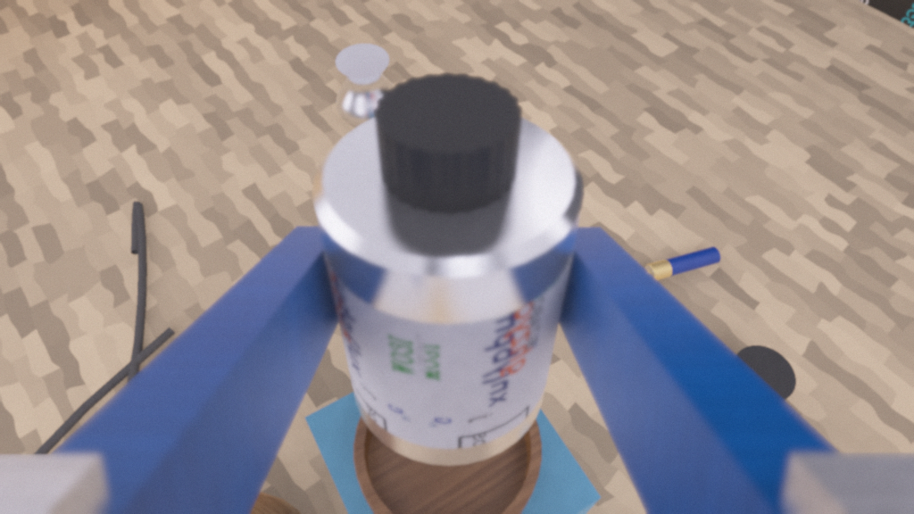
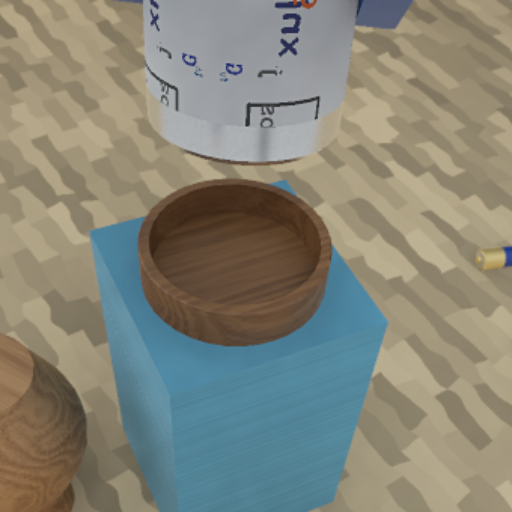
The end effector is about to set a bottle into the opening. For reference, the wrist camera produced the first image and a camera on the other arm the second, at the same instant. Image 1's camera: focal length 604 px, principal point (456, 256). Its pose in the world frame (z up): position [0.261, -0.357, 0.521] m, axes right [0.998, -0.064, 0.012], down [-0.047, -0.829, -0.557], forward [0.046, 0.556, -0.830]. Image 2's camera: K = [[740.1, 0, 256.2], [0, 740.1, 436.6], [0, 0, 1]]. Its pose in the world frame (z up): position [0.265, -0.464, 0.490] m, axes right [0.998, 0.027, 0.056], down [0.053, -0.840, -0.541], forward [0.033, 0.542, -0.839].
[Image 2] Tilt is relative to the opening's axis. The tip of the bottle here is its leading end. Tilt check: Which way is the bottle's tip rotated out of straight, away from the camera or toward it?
The tip is rotated 11° toward the camera.
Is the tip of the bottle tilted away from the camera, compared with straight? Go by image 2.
No
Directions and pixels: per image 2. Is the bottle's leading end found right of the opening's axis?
yes
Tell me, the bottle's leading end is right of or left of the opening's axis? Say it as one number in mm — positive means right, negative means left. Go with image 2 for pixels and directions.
1
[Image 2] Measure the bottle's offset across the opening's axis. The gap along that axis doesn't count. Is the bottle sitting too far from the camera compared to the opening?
Yes
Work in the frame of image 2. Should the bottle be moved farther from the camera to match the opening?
No
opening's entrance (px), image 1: (447, 443)
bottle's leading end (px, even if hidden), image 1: (449, 379)
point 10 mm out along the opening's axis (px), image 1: (447, 432)
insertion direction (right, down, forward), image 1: [-0.01, 0.56, 0.83]
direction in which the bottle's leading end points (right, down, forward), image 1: [-0.01, 0.70, 0.71]
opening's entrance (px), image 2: (235, 241)
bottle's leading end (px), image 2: (243, 124)
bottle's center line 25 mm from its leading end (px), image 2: (249, 14)
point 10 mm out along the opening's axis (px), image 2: (236, 213)
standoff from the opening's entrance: 33 mm
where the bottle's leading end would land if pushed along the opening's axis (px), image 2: (239, 226)
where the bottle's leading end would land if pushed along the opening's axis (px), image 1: (449, 421)
